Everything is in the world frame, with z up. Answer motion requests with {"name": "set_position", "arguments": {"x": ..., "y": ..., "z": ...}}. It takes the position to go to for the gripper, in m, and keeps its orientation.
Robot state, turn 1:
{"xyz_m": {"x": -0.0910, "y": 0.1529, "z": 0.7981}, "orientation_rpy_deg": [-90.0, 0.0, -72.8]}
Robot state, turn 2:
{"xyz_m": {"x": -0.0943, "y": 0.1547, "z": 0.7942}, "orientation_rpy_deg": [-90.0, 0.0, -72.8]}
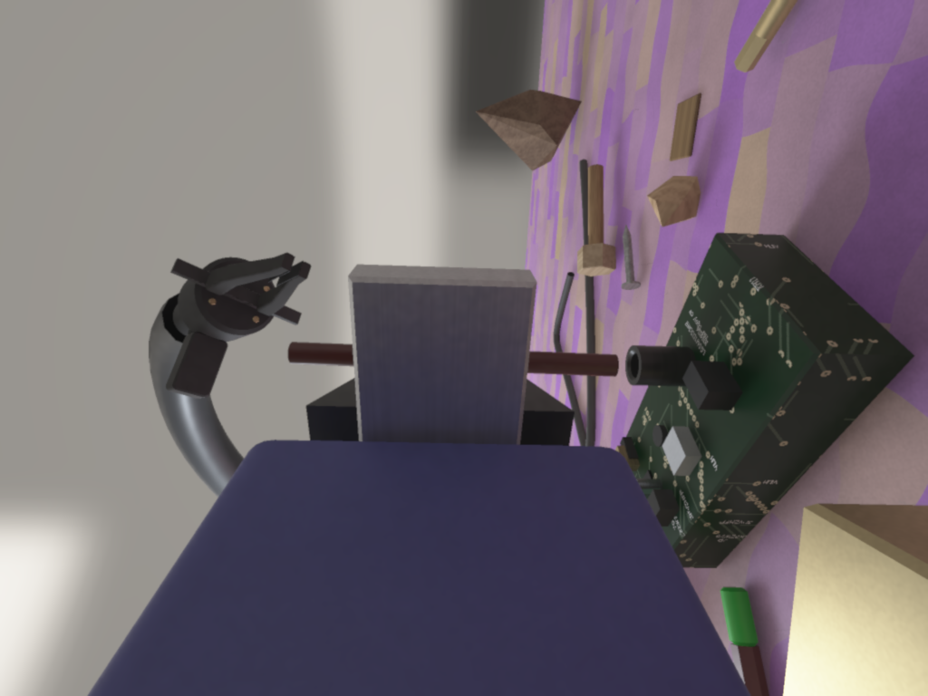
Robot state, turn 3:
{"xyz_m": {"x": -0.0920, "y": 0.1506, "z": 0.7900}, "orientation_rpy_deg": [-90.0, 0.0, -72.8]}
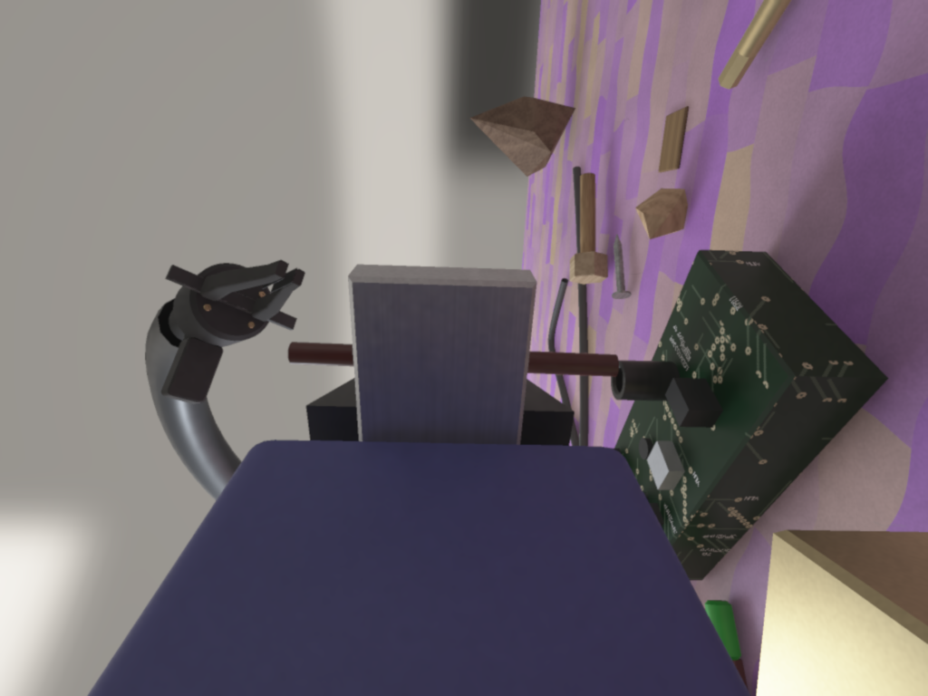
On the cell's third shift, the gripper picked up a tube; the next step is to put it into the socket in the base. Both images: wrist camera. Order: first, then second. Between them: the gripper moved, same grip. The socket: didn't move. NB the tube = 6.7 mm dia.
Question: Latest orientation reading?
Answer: [-90.0, 0.0, -72.8]
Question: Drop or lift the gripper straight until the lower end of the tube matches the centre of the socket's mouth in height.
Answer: {"name": "set_position", "arguments": {"x": -0.0920, "y": 0.1506, "z": 0.7884}}
